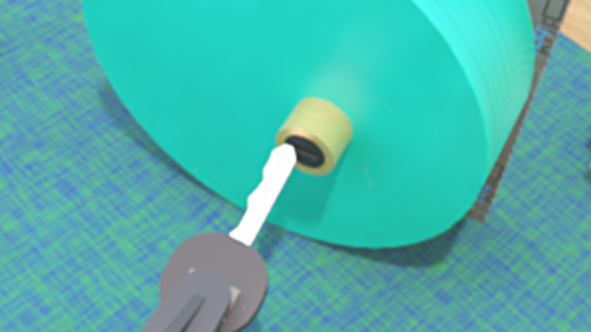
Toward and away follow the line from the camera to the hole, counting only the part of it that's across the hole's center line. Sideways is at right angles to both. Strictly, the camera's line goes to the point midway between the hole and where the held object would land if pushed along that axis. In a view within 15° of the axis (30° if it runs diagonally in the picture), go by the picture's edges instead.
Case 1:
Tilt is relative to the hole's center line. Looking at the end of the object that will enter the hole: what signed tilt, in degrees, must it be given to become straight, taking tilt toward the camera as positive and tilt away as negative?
-13°
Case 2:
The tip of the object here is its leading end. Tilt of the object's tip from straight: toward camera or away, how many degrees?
Toward, 13°
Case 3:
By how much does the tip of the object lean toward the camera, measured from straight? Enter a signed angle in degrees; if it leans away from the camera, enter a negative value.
13°
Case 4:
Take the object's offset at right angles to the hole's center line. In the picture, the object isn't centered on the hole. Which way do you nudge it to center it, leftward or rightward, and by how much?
Rightward, 4.2 mm
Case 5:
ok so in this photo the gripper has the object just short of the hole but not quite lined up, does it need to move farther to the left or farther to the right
farther to the right
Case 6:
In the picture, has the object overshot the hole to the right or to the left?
It has overshot to the left.
